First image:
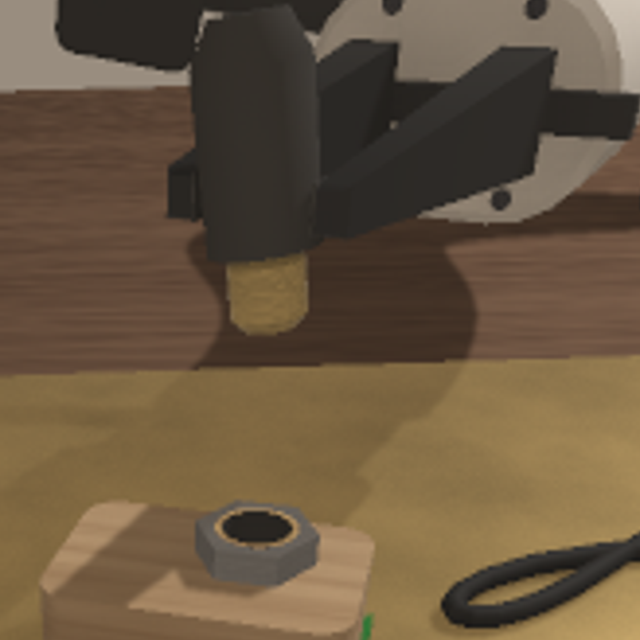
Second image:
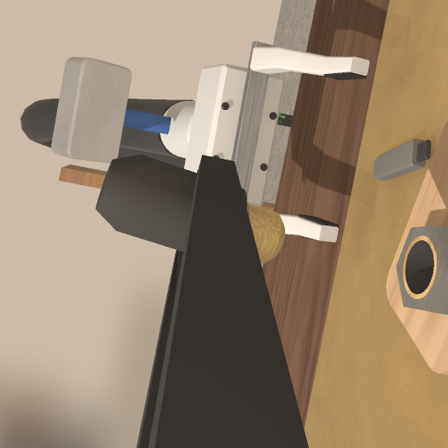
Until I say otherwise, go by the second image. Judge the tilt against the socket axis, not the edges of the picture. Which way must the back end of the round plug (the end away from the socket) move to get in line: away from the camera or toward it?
Away from the camera
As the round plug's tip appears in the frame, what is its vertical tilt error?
Tip tilted down
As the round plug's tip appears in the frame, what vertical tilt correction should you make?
Tip tilted up
